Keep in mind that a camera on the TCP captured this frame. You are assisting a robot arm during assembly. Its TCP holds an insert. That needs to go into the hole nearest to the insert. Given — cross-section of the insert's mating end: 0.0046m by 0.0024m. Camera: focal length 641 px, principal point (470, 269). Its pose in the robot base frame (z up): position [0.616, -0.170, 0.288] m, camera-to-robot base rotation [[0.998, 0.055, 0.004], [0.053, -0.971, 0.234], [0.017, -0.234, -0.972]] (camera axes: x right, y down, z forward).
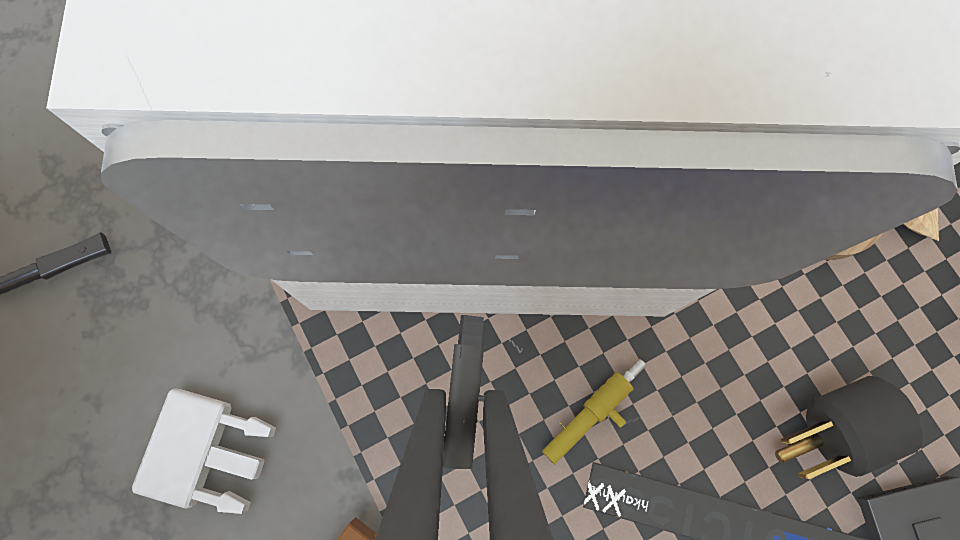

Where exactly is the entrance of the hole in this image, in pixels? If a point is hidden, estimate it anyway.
(507, 257)
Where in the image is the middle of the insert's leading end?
(472, 315)
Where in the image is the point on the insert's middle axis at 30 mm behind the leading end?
(458, 453)
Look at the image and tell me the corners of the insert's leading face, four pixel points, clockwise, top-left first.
(460, 314), (464, 314), (483, 317), (480, 317)
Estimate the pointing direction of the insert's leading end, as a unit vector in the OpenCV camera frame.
[0.10, -0.99, 0.11]
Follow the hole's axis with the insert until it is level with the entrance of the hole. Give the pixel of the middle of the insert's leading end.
(473, 258)
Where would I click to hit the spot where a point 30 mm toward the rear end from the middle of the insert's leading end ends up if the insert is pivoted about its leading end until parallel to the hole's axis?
(470, 456)
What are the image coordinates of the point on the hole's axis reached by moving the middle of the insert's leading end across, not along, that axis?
(507, 314)
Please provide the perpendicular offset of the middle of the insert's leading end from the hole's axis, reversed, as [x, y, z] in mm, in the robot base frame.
[7.5, 0.3, 2.2]
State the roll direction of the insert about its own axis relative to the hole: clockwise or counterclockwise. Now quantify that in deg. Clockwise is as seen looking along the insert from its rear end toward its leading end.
clockwise, 18.6°
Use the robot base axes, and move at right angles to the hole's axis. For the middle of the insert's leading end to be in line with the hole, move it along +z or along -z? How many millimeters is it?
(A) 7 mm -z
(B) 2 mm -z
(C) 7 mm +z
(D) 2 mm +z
D
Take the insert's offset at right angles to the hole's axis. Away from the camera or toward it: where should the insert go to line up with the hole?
Toward it
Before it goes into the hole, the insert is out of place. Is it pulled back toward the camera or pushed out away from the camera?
Pushed out
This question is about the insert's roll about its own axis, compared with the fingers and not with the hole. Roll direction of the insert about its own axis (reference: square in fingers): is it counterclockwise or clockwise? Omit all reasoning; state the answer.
clockwise
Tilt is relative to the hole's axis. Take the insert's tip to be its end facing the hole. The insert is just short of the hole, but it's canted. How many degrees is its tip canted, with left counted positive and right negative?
-5.2°
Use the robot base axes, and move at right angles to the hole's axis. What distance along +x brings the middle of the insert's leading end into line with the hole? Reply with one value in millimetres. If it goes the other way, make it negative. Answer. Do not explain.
+8
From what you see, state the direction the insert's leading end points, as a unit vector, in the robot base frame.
[0.05, 0.99, 0.13]
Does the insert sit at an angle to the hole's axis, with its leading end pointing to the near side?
yes
